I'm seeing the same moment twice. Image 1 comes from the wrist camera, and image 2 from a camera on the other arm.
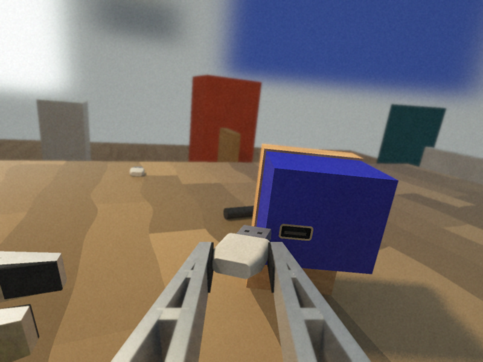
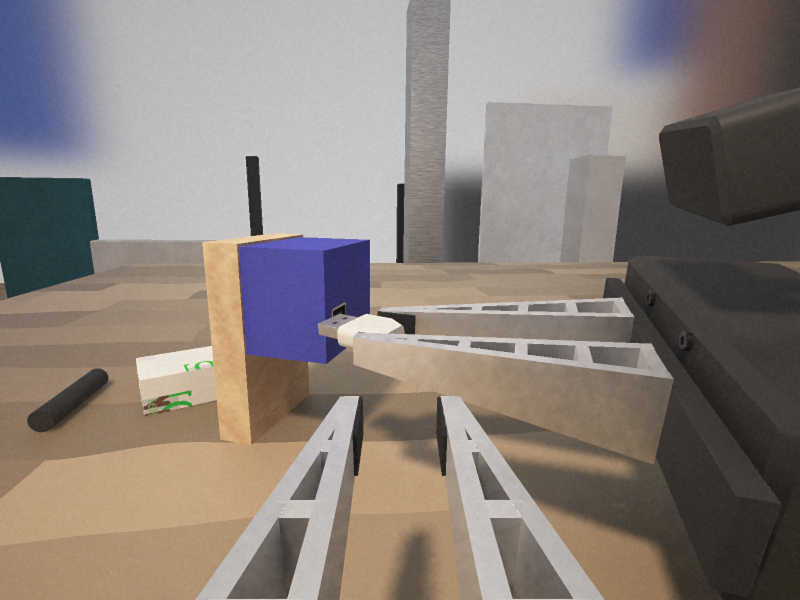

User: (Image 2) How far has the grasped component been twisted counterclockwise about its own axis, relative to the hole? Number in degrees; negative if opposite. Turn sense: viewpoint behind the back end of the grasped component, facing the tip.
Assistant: 6
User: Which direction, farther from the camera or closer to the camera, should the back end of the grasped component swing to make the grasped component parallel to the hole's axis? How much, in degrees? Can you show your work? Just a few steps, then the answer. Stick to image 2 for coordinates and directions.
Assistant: If it were straight, the grasped component would be seen about 66° from end-on
It's seen about 46° from end-on
Its back end leans 66 - 46 = 20° closer to the camera, so its tip points farther from the camera
=> 20° farther
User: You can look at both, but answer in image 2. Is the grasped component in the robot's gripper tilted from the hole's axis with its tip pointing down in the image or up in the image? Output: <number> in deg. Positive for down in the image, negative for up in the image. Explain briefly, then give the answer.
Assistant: Tip at (329, 324)
10 mm back along its center line: (349, 328)
If it were straight, that would be at (354, 326)
The difference has a component of 2.2 px down in the image
At about 2.75 px/mm, that's 2.2 / 2.75 = 0.8 mm
Its back end leans asin(0.8 / 10) = 5° that way, so its tip points up in the image
=> -5
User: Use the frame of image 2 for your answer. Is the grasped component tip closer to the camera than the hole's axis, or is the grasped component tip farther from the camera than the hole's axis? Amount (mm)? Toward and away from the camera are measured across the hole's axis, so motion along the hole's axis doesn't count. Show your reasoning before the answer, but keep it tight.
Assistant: Image 2: tip at (329, 324), hole at (339, 313)
Image 1: tip at (257, 231), hole at (295, 232)
Let g be the gap along the axis, d the offset away from image 2's camera, and s the offset downward in image 2
s ≈ 4.4 mm
In image 2 it looks -3.2 mm out along the axis: 0.92 g + 0.39 d - 0.01 s = -3.2
In image 1 it looks -14.7 mm across the axis (right is positive): 0.7 d - 0.72 s = -14.7
Solving: g = 3.6 mm, d = -16.5 mm
=> 16.5 mm closer
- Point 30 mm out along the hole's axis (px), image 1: (313, 275)
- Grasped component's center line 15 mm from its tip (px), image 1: (245, 247)
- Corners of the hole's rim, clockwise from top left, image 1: (282, 225), (311, 228), (309, 239), (280, 236)
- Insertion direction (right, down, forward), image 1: [0.00, -0.29, 0.96]
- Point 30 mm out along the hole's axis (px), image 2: (409, 319)
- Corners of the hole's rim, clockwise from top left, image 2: (332, 311), (345, 304), (345, 315), (332, 323)
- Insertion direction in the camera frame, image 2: [-0.96, -0.07, 0.26]
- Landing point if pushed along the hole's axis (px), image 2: (320, 323)
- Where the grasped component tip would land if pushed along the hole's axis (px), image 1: (256, 227)
